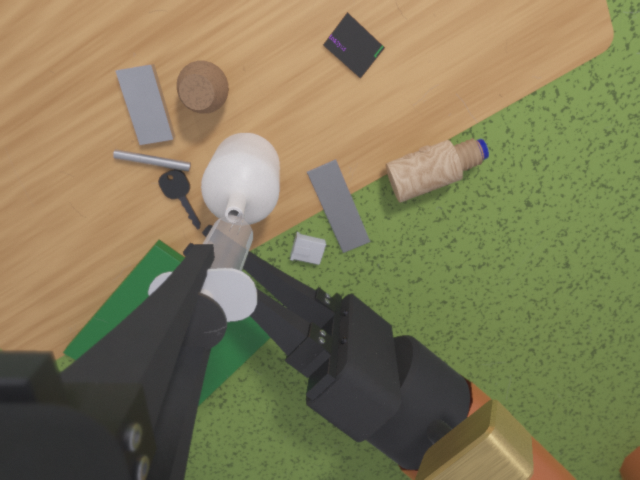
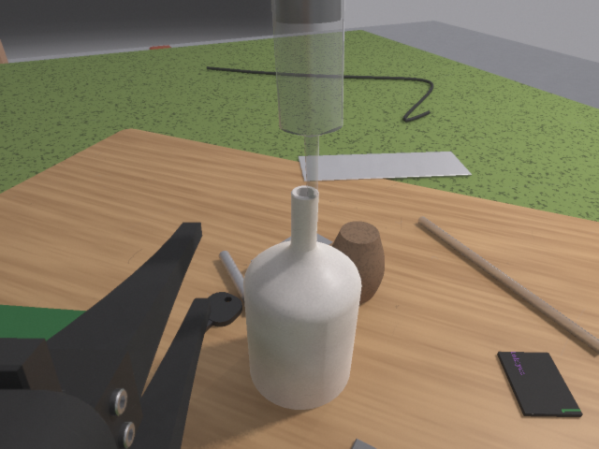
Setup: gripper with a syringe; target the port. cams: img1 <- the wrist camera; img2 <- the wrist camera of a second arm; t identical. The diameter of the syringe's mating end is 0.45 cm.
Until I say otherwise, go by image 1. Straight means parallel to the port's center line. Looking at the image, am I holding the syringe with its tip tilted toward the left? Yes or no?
No

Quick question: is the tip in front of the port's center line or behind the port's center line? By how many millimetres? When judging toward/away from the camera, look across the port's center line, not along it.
in front, 1 mm

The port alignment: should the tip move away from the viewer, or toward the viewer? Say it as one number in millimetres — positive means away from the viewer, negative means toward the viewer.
1

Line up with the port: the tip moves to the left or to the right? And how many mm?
left, 4 mm

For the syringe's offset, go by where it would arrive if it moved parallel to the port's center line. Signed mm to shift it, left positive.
4 mm
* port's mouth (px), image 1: (233, 215)
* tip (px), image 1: (241, 215)
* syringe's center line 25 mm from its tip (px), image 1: (232, 235)
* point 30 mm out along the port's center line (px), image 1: (227, 240)
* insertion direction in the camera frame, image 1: [-0.07, -0.43, 0.90]
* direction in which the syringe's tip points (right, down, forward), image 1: [0.02, -0.43, 0.90]
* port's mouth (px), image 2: (305, 192)
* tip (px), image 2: (312, 196)
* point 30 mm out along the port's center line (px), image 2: (307, 104)
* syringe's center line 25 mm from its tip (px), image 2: (310, 121)
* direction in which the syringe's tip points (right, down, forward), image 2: [0.03, 0.86, 0.52]
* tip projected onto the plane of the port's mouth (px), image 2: (312, 196)
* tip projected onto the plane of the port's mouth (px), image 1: (241, 214)
